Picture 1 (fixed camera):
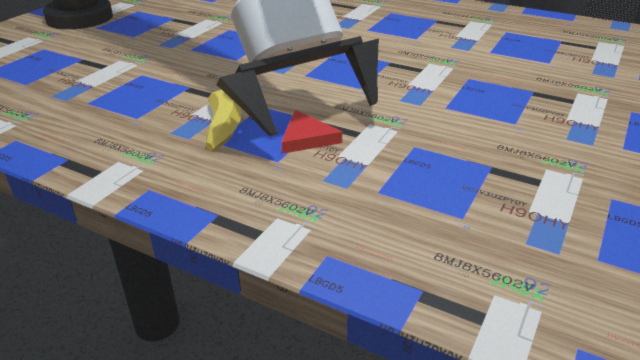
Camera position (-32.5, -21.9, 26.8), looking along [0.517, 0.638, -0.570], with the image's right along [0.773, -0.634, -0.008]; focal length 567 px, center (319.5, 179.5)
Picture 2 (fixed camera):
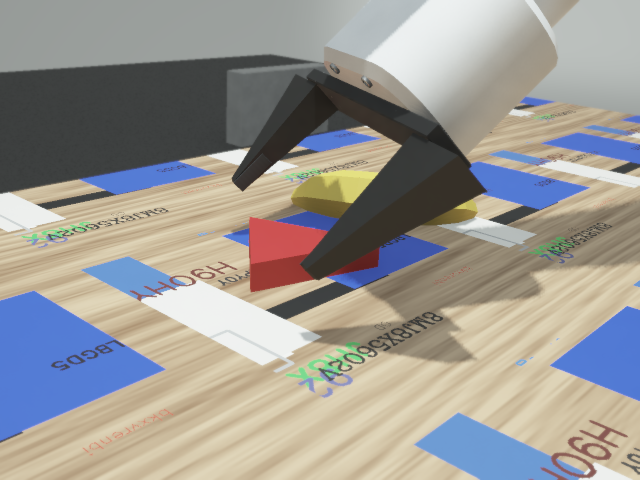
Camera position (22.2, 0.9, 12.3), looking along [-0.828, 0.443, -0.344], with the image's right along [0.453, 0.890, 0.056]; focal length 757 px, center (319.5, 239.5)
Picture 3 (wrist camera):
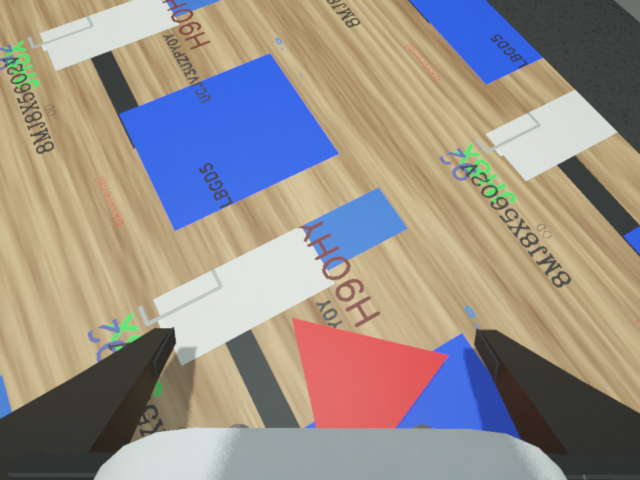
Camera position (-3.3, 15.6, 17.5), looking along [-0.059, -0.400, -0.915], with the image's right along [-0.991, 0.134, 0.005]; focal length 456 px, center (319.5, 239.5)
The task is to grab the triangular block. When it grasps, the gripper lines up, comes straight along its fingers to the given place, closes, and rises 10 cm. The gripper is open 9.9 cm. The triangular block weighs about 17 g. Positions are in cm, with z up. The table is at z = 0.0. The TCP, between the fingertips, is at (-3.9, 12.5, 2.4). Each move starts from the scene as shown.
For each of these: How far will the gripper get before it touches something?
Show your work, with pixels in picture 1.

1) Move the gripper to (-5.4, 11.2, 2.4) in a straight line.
Path of the gripper's tip: (325, 118) to (322, 130)
Height above the table: 2.4 cm to 2.4 cm
Nothing is in the way.
Answer: All the way

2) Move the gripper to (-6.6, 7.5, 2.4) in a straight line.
Path of the gripper's tip: (325, 118) to (339, 151)
Height above the table: 2.4 cm to 2.4 cm
Nothing is in the way.
Answer: All the way
